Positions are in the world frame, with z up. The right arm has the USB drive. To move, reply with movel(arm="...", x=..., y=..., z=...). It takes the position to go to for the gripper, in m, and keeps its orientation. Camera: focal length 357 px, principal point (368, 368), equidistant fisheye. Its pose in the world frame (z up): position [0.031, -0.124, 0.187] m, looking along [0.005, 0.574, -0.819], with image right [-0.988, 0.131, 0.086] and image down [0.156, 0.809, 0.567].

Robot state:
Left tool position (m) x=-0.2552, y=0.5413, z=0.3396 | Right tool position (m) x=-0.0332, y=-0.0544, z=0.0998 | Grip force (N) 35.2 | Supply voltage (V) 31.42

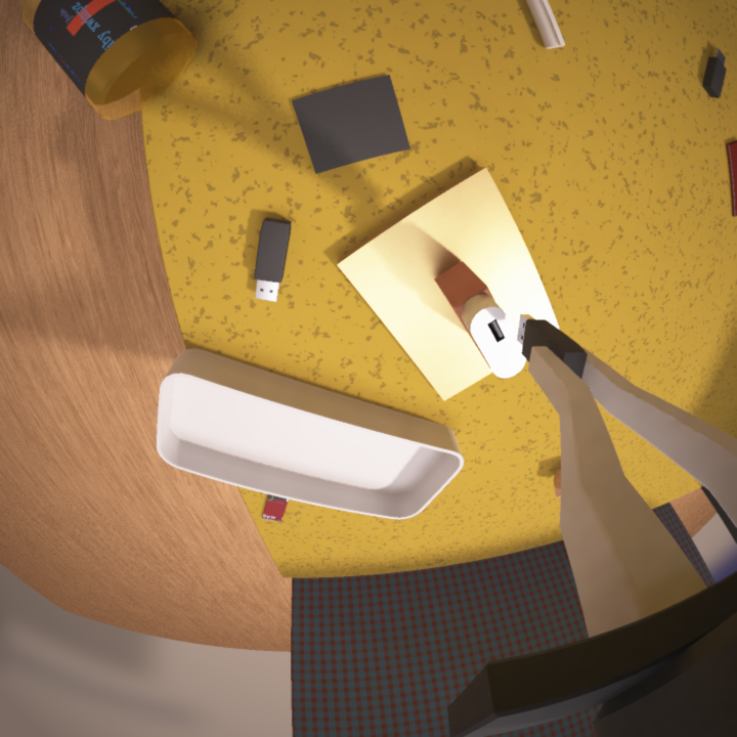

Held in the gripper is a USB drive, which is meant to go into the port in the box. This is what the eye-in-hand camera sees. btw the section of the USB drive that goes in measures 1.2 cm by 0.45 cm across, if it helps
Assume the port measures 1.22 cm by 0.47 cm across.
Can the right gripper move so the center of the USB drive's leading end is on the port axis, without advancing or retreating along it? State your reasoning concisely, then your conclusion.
Now at x=-0.0332, y=-0.0544, z=0.0998
Move by x=0.0090, y=0.0048, z=0.0000
x: -0.0332 + 0.0090 = -0.0242
y: -0.0544 + 0.0048 = -0.0496
z: 0.0998 + 0.0000 = 0.0998
Final answer: movel(arm="right", x=-0.0242, y=-0.0496, z=0.0998)
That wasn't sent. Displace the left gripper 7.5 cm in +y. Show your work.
Now at x=-0.2552, y=0.5413, z=0.3396
Move by x=0.0000, y=0.0750, z=0.0000
x: -0.2552 + 0.0000 = -0.2552
y: 0.5413 + 0.0750 = 0.6163
z: 0.3396 + 0.0000 = 0.3396
Final answer: movel(arm="left", x=-0.2552, y=0.6163, z=0.3396)
